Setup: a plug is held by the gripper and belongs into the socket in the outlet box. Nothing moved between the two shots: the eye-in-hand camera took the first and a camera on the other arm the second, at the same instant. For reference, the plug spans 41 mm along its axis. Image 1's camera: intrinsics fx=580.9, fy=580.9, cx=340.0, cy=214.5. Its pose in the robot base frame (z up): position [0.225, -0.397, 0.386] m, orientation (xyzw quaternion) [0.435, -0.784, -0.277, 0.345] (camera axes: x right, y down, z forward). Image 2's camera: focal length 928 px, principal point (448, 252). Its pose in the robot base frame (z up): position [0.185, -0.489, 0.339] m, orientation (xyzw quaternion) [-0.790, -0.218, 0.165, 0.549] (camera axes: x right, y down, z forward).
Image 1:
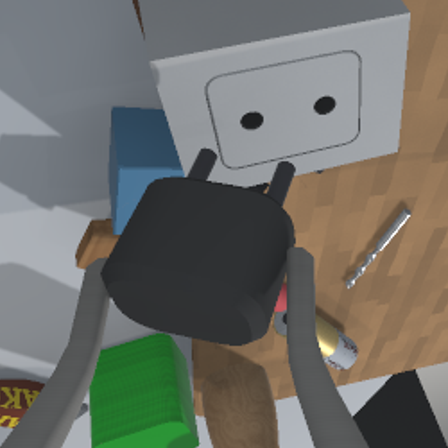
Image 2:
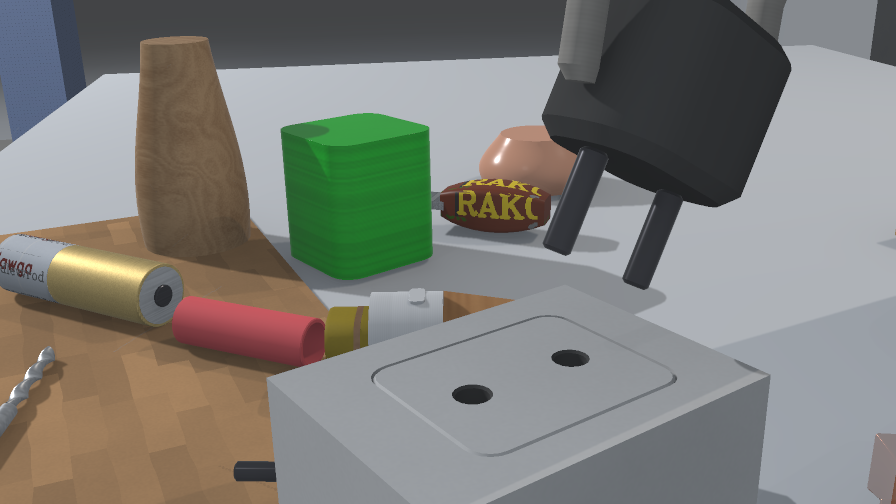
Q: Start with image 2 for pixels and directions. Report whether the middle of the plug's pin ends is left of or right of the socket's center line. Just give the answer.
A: Right

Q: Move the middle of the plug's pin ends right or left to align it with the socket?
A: Left

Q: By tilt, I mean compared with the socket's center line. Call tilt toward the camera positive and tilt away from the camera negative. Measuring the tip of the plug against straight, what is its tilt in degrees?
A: +22°

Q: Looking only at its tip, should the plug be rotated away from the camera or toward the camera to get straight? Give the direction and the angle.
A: Away from the camera, 22°

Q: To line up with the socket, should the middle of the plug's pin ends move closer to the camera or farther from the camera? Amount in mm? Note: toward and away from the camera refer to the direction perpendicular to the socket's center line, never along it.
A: 8 mm closer

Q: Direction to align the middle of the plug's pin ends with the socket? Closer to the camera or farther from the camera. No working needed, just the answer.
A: Closer

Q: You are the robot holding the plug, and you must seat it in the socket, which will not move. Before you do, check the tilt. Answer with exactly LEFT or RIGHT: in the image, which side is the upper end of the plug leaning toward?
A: RIGHT

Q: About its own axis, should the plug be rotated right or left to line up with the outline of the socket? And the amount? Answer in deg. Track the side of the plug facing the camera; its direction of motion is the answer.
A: 1° right
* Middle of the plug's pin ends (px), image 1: (247, 159)
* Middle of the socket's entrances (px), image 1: (288, 113)
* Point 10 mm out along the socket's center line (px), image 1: (299, 138)
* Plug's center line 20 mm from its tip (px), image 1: (218, 227)
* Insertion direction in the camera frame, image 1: [-0.30, -0.73, 0.61]
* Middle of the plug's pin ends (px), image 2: (596, 269)
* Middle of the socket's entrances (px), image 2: (523, 375)
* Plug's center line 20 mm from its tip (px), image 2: (645, 147)
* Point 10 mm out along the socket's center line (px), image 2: (523, 314)
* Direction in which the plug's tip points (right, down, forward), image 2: [-0.37, 0.93, 0.01]
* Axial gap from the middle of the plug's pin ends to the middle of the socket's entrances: 14 mm
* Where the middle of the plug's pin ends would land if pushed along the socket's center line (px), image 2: (593, 353)
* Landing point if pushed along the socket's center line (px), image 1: (236, 121)

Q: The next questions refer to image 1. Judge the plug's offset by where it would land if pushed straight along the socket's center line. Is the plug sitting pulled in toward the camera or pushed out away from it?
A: Pulled in toward the camera, 3 mm.

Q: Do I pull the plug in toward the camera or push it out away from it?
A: Push it out away from the camera, 3 mm.

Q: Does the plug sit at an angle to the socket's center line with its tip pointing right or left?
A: Right
